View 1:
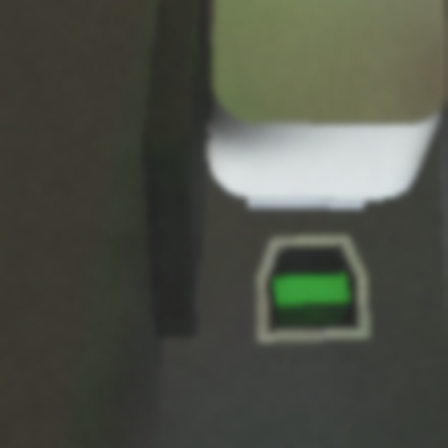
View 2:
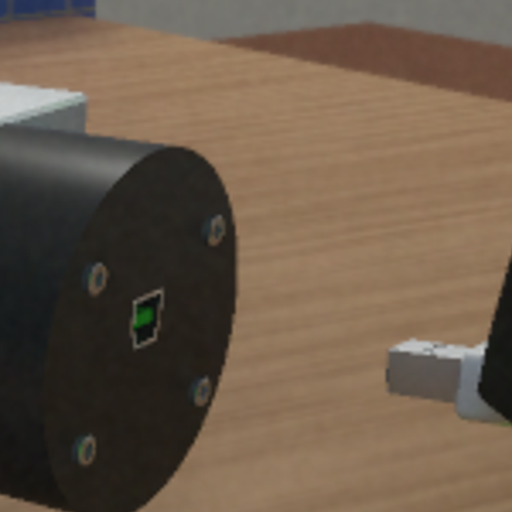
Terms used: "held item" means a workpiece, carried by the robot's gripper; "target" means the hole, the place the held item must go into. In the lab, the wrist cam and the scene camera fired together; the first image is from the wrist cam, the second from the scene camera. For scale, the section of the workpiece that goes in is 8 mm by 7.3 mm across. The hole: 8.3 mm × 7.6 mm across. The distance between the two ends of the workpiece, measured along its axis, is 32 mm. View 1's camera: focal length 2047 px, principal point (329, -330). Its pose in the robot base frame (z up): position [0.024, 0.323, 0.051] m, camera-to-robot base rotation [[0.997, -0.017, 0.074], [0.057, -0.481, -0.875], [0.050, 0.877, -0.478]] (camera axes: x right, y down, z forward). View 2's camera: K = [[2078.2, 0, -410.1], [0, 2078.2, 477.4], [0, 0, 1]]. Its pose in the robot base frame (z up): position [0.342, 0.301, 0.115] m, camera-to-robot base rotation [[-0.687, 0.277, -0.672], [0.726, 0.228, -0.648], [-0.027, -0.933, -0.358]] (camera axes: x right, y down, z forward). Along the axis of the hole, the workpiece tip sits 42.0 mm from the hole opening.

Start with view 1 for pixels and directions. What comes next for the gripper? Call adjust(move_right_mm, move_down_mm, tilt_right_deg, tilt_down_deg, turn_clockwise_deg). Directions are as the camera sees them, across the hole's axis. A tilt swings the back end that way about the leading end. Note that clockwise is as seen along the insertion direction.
adjust(2.5, 0.3, 0, -3, -3)
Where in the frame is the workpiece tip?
(305, 155)
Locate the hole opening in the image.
(312, 287)
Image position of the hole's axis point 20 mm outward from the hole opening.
(324, 233)
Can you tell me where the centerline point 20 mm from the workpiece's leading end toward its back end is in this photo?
(321, 84)
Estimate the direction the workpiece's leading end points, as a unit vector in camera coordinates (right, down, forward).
[-0.06, 0.44, 0.90]
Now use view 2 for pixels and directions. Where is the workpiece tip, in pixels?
(396, 366)
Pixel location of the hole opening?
(146, 319)
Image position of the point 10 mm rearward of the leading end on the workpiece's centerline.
(460, 376)
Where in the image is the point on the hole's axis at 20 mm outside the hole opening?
(257, 341)
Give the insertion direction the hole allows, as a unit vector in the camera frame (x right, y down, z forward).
[-0.73, -0.23, 0.65]
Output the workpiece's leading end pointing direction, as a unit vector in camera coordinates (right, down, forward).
[-0.73, -0.18, 0.66]
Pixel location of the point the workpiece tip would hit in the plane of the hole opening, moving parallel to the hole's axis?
(153, 318)
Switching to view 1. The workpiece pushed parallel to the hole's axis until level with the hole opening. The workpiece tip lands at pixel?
(283, 283)
